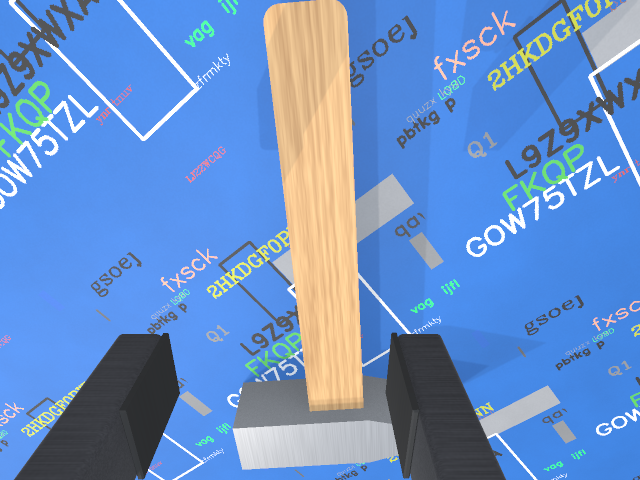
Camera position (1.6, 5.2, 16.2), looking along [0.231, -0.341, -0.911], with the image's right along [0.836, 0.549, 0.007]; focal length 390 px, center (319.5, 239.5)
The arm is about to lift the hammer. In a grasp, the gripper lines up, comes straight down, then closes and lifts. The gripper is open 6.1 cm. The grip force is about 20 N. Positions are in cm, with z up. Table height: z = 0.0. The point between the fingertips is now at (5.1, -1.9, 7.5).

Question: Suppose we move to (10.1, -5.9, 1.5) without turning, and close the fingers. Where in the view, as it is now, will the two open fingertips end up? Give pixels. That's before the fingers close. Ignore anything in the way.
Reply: (276, 373) and (400, 373)

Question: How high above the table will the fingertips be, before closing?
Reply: 1.5 cm

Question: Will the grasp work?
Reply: Yes

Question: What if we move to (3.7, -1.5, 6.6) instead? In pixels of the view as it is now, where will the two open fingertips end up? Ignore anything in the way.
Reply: (149, 312) and (356, 312)

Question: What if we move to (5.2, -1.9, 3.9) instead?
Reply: (210, 296) and (374, 296)

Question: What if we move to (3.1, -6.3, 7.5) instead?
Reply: (58, 427) and (254, 427)

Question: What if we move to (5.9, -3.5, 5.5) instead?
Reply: (195, 362) and (370, 362)
